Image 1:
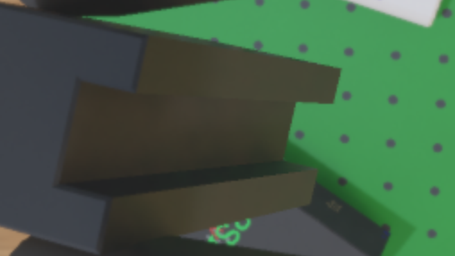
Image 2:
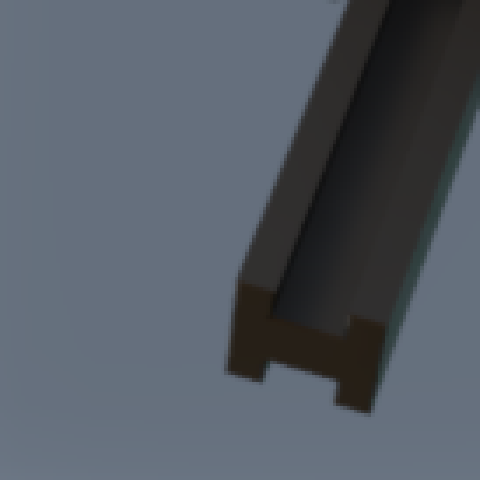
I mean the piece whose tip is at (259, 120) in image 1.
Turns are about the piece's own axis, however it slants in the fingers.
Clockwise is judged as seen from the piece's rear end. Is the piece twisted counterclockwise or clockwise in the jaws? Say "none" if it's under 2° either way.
Clockwise
